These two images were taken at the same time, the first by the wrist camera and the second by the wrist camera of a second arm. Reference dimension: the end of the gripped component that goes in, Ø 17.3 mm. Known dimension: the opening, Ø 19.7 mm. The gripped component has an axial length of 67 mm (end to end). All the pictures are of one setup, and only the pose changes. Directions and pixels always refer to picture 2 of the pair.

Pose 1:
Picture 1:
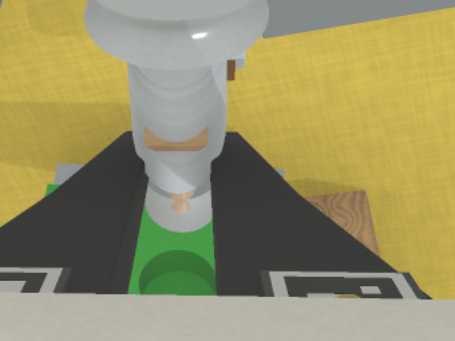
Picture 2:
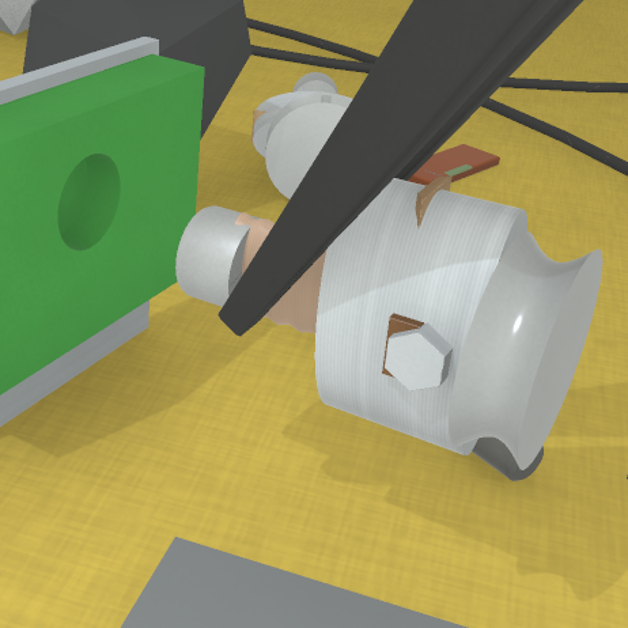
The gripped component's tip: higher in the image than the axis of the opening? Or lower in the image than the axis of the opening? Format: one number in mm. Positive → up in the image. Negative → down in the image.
-2
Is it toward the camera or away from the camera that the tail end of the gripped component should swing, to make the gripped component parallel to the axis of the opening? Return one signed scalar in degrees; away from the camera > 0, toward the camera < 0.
1

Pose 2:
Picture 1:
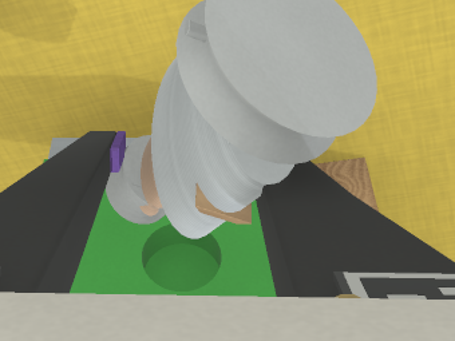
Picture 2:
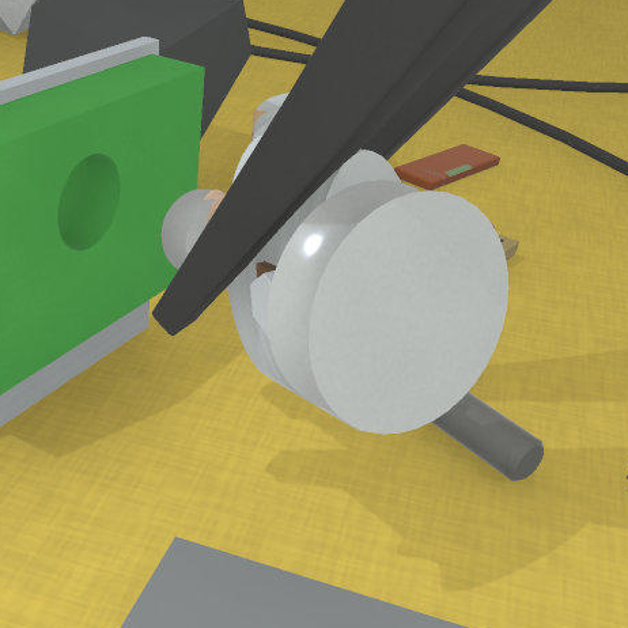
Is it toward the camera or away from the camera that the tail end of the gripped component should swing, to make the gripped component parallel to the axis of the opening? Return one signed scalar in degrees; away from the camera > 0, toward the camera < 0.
32

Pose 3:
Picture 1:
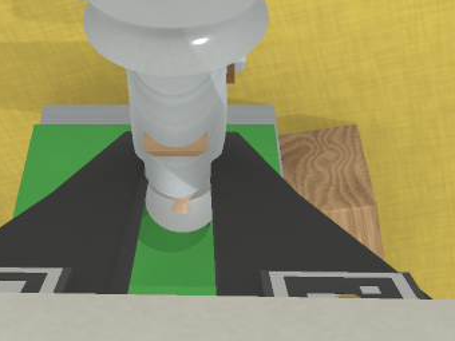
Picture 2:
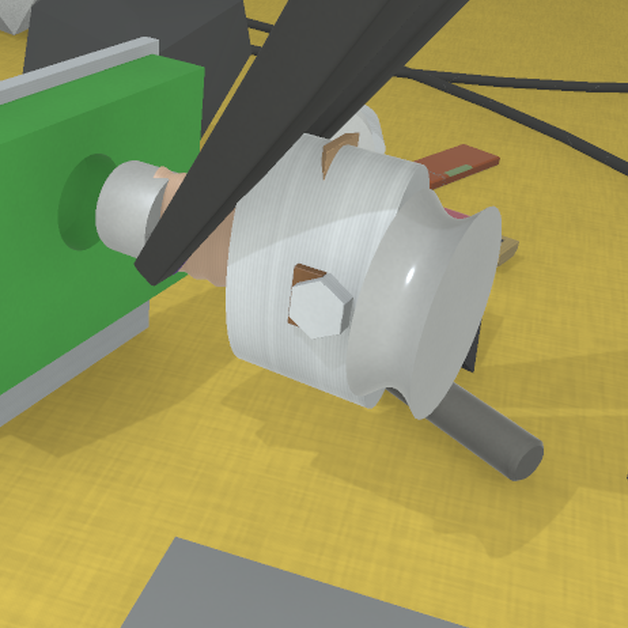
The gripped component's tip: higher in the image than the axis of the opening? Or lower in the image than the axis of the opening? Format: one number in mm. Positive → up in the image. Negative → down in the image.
2
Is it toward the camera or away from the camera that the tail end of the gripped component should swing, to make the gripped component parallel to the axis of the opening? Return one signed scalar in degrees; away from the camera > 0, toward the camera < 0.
0

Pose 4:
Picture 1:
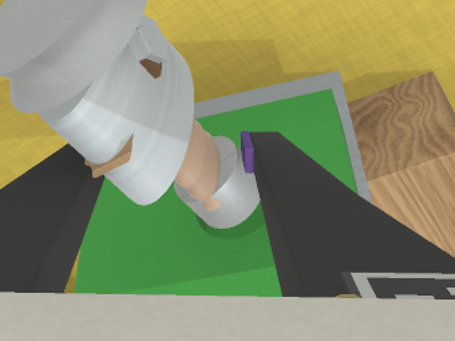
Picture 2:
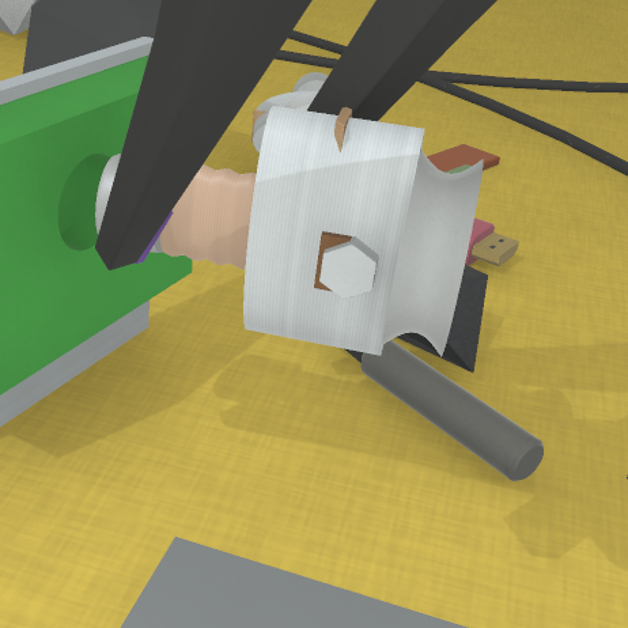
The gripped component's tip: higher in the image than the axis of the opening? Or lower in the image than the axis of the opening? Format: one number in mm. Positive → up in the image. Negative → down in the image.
2
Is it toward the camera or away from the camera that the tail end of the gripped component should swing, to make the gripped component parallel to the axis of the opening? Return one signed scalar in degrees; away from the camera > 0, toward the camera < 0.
-16

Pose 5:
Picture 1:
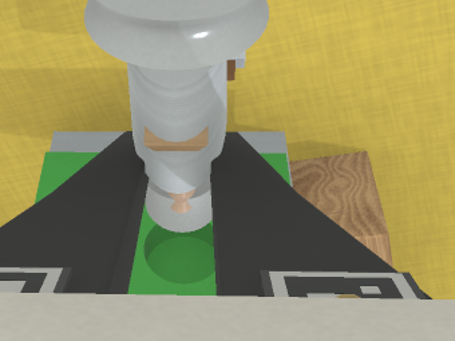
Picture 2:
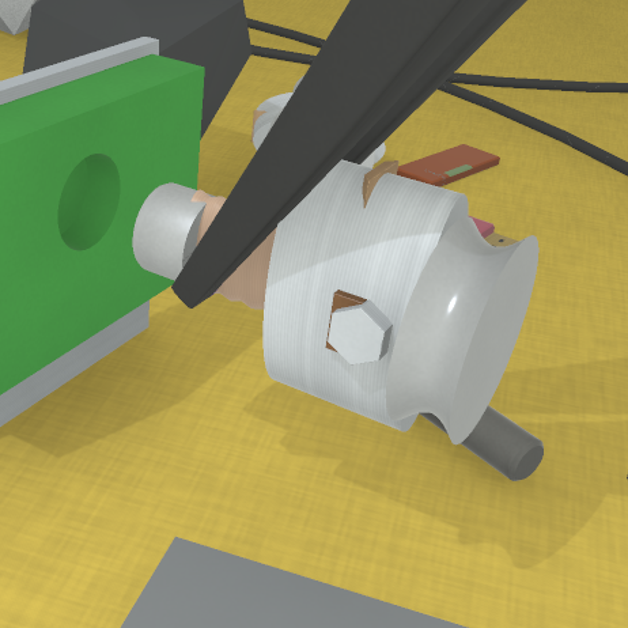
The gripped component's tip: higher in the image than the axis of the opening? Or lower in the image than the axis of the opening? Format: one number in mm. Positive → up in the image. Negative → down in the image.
0
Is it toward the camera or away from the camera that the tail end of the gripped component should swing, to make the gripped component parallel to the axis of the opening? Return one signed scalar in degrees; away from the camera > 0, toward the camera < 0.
0
